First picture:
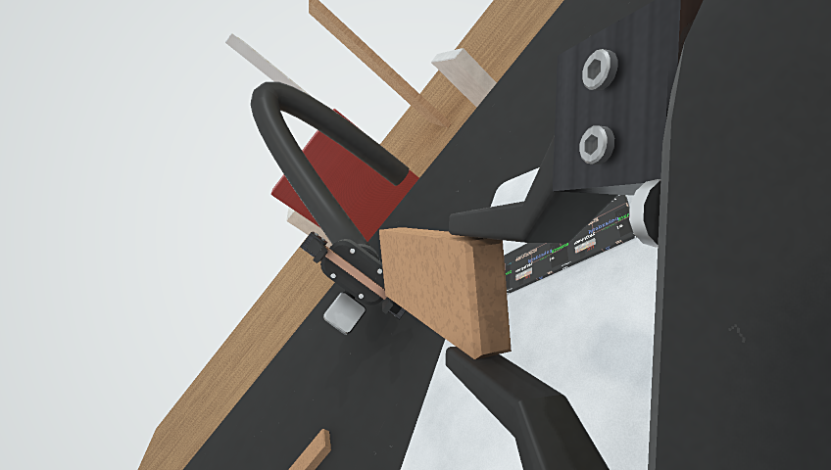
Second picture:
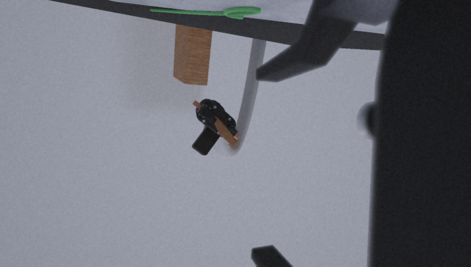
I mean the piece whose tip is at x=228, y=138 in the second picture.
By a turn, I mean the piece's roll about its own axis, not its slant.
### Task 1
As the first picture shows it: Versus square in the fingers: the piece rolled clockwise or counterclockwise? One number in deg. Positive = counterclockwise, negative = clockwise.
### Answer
+7
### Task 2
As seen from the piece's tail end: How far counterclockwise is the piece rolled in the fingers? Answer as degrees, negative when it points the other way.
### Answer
+7
